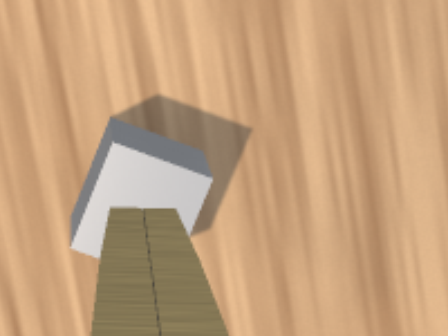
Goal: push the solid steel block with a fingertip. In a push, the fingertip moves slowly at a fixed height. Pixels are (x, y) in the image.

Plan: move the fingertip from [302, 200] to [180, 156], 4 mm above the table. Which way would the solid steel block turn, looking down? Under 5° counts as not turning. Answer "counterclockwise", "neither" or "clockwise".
counterclockwise
